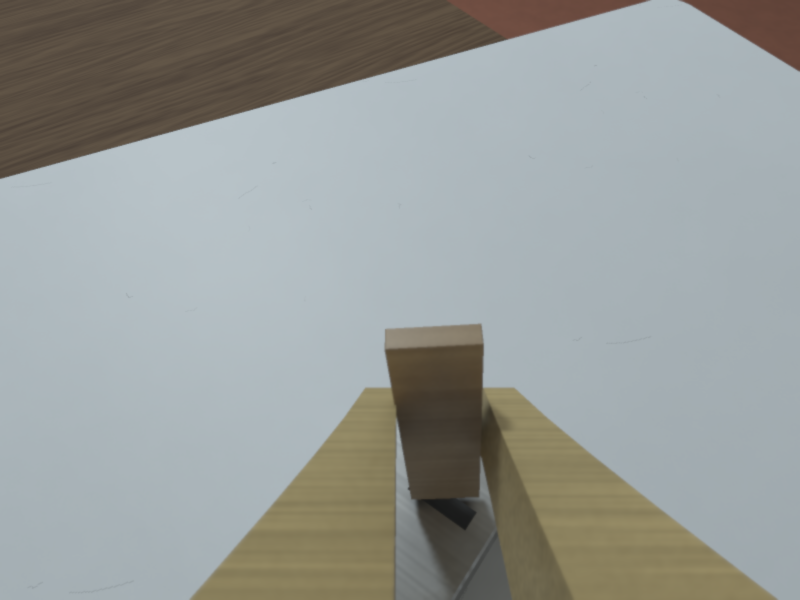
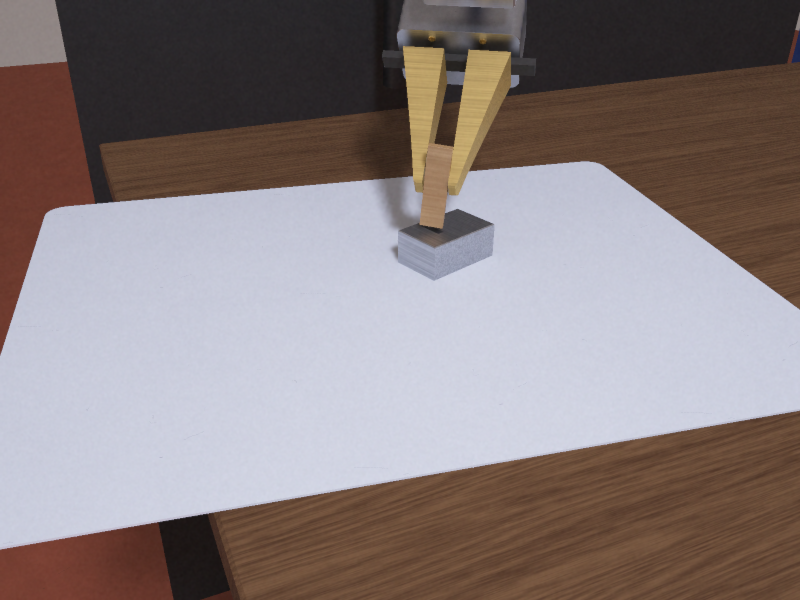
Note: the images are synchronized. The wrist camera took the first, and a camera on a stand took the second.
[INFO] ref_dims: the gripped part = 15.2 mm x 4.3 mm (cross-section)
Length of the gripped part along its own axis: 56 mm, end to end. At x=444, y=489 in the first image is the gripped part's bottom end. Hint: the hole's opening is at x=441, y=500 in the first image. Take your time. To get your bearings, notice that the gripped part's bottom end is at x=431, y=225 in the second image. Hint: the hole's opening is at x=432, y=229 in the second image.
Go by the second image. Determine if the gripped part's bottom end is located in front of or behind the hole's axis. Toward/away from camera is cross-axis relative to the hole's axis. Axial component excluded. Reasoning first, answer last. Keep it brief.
The second image: tip at x=431, y=225, hole at x=432, y=229
The first image: tip at x=444, y=489, hole at x=441, y=500
Let g be the gap along the axis, d the offset away from the second image's camera, and s the offset to the right in the second image
s ≈ -0.8 mm
In the second image it looks 2.4 mm out along the axis: 0.91 g + 0.42 d = 2.4
In the first image it looks 2.5 mm out along the axis: 0.33 g - 0.88 d - 0.34 s = 2.5
Solving: g = 3.2 mm, d = -1.3 mm
Final answer: In front
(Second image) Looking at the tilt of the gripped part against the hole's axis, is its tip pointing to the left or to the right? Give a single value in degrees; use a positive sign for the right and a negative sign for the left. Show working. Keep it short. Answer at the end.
Tip at x=431, y=225
50 mm back along its center line: x=439, y=155
If it were straight, that would be at x=433, y=152
The difference has a component of 6.2 px to the right
At about 1.61 px/mm, that's 6.2 / 1.61 = 3.9 mm
Its upper end leans asin(3.9 / 50) = 4° that way, so its tip points to the left
Final answer: -4
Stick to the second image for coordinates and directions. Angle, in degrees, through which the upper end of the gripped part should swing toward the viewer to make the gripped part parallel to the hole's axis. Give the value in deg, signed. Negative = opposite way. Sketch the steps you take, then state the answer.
Tip at x=431, y=225
50 mm back along its center line: x=439, y=155
If it were straight, that would be at x=433, y=152
The difference has a component of 2.3 px toward the viewer
At about 0.54 px/mm, that's 2.3 / 0.54 = 4.3 mm
Its upper end leans asin(4.3 / 50) = 5° that way, so its tip points away from the viewer
Final answer: -5
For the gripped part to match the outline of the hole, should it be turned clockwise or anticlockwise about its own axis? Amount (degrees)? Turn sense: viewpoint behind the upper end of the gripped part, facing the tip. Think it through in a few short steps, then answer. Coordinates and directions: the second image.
Across its tip, its midline runs from x=420, y=223 to x=442, y=227
Matched to the hole, that would run from x=423, y=220 to x=439, y=230
So it's rolled about 36° anticlockwise
Final answer: 36 deg clockwise
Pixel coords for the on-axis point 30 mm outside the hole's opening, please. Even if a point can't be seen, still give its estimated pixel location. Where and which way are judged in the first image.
x=450, y=446
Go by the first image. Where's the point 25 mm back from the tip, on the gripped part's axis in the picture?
x=440, y=435
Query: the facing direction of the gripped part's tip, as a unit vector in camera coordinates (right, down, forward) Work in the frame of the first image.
[0.09, 0.66, 0.75]
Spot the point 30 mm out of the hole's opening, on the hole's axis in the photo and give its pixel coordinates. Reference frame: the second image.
x=433, y=186
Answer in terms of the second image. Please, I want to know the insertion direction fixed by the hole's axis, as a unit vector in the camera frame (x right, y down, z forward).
[-0.01, 0.87, 0.50]
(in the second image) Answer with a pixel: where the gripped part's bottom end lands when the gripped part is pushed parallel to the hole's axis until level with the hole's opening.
x=431, y=229
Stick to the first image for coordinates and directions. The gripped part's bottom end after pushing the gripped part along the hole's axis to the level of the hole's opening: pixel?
x=443, y=494
